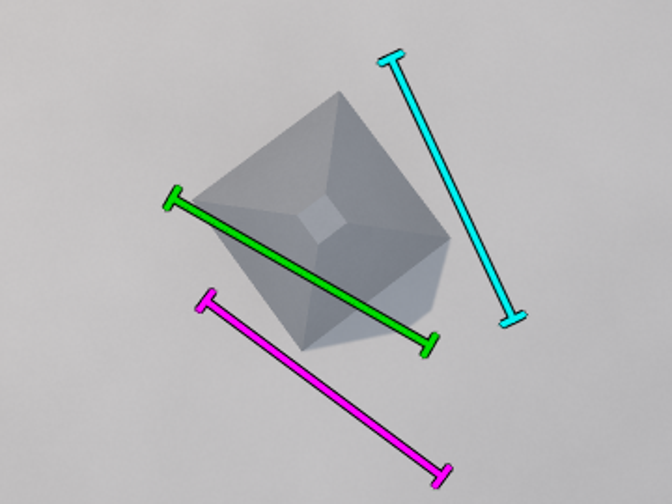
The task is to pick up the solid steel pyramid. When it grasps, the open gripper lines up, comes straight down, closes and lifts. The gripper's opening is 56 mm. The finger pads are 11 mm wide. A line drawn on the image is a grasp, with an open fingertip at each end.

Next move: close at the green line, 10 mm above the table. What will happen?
It slips out of the fingers as they lift.
